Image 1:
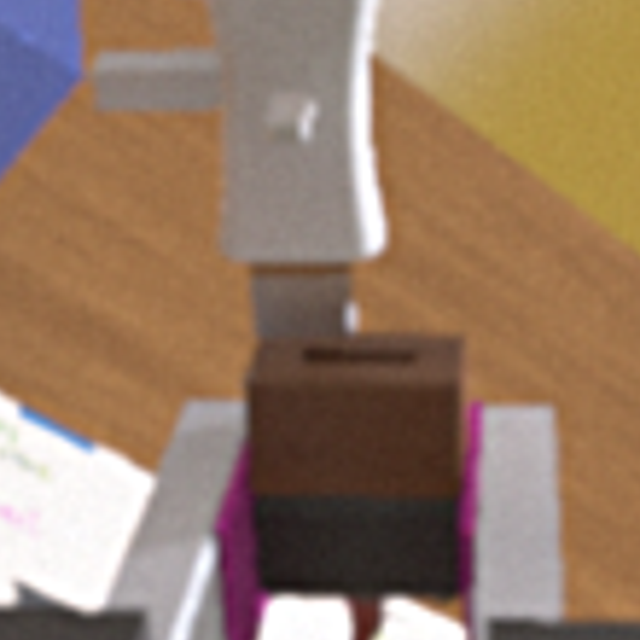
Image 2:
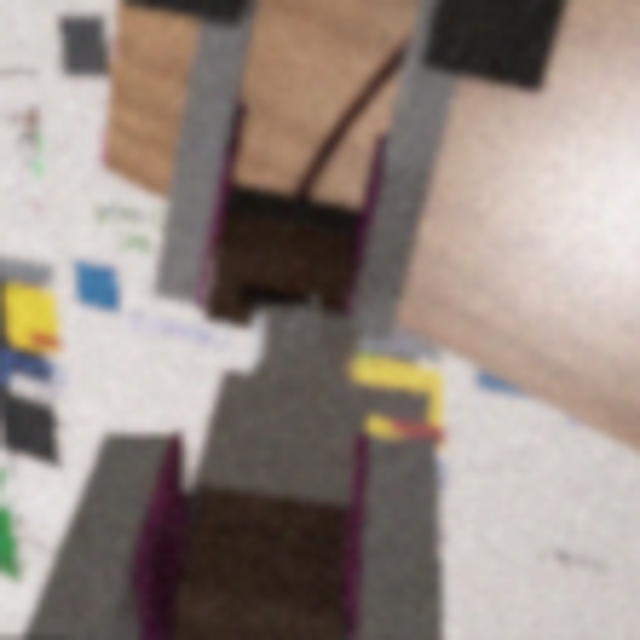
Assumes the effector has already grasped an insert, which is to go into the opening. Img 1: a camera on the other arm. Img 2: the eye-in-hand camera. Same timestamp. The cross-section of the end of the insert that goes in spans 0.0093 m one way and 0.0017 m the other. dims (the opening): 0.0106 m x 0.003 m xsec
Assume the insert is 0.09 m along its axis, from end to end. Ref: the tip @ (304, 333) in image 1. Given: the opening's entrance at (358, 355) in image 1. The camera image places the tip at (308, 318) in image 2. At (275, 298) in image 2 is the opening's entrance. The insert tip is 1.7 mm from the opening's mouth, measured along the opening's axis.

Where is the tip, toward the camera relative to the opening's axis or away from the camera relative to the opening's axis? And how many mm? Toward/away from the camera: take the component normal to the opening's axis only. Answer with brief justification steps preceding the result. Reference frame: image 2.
Image 2: tip at (308, 318), opening at (275, 298)
Image 1: tip at (304, 333), opening at (358, 355)
Let g be the gap along the axis, d the offset away from image 2's camera, and s the offset to the right in image 2
s ≈ 5.1 mm
In image 2 it looks 1.8 mm out along the axis: 0.5 g + 0.87 d - 0.02 s = 1.8
In image 1 it looks 2.2 mm out along the axis: 0.93 g + 0.38 d + 0.03 s = 2.2
Solving: g = 1.7 mm, d = 1.2 mm
Answer: Away, 1.2 mm

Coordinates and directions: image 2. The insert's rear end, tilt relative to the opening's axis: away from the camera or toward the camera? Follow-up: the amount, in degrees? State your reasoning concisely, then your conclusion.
If it were straight, the insert would be seen about 30° from end-on
It's seen about 20° from end-on
Its rear end leans 30 - 20 = 10° toward the camera, so its tip points away from the camera
Answer: Toward, 10°

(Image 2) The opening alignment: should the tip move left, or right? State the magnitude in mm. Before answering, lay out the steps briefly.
Tip at (308, 318), opening at (275, 298)
Gap along the axis ≈ 1.7 mm
Pushed straight in, it lands at (309, 312)
Its miss has a component of 35.9 px right
Scale that way ≈ 6.98 px/mm
Offset = 35.9 / 6.98 = 5.1 mm
Answer: Left, 5.1 mm
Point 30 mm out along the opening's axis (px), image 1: (353, 36)
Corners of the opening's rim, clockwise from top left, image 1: (304, 348), (416, 350), (414, 362), (300, 360)
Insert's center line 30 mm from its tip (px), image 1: (293, 31)
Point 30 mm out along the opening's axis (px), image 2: (253, 414)
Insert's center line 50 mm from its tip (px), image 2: (283, 467)
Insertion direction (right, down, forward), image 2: [-0.02, -0.54, 0.84]
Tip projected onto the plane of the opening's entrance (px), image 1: (304, 350)

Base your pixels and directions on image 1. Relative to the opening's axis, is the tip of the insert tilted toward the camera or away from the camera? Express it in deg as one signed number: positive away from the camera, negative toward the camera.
10

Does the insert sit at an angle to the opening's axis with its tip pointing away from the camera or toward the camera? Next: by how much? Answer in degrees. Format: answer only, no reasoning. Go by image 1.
Away, 10°
